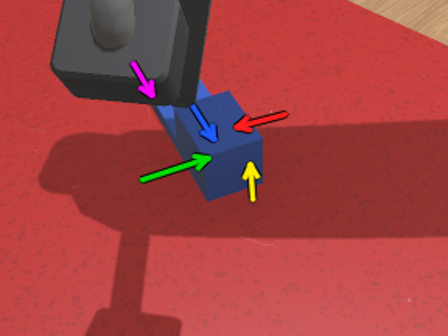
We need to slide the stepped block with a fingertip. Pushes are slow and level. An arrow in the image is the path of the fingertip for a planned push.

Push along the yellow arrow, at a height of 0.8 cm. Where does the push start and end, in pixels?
From (252, 199) to (250, 164)

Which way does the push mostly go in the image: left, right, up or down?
up

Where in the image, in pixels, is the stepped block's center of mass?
(208, 134)

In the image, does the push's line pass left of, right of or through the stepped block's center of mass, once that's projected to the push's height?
Right of it

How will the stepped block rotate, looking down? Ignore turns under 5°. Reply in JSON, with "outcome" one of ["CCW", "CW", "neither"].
{"outcome": "CCW"}
